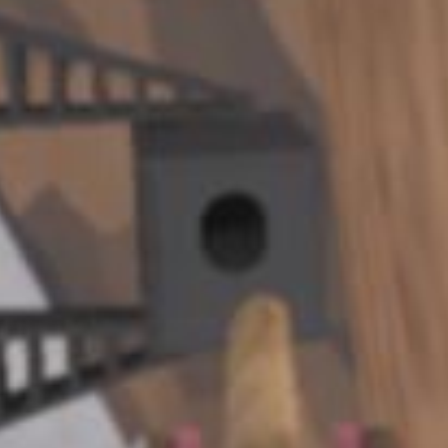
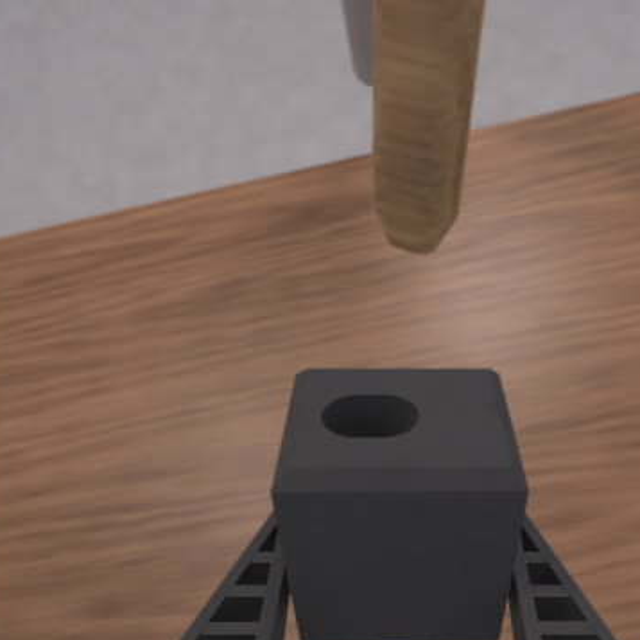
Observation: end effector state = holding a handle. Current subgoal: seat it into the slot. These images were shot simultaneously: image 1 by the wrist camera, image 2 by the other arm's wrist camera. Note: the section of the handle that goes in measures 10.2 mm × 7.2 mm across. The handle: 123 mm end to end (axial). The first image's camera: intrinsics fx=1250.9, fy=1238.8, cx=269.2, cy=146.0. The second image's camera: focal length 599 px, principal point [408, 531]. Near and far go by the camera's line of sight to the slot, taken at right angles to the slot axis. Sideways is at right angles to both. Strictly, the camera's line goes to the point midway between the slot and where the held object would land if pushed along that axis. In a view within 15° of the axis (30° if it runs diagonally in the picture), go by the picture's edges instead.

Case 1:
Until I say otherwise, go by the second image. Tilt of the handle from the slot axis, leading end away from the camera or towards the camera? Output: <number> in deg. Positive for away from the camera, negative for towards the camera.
8
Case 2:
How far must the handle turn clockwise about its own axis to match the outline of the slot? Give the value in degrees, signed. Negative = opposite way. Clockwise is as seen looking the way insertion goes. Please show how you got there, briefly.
Across its leading end, its midline runs from [390, 235] to [436, 250]
Matched to the slot, that would run from [387, 241] to [438, 244]
So it's rolled about 28° clockwise
Answer: -28
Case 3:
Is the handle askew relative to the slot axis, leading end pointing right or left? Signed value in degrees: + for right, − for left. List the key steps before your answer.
Leading end at [412, 242]
20 mm back along its center line: [427, 26]
If it were straight, that would be at [416, 20]
The difference has a component of 10.1 px right
At about 10.73 px/mm, that's 10.1 / 10.73 = 0.9 mm
Its tail end leans asin(0.9 / 20) = 3° that way, so its leading end points left
Answer: -3
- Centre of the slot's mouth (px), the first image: [234, 233]
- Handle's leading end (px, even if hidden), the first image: [257, 316]
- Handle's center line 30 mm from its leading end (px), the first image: [260, 413]
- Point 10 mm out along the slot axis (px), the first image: [242, 251]
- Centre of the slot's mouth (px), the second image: [370, 415]
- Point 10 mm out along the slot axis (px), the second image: [367, 351]
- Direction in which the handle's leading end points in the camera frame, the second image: [-0.06, 0.61, 0.79]
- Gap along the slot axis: 23.8 mm
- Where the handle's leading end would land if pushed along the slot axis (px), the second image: [410, 414]
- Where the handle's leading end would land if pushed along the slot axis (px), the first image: [235, 266]
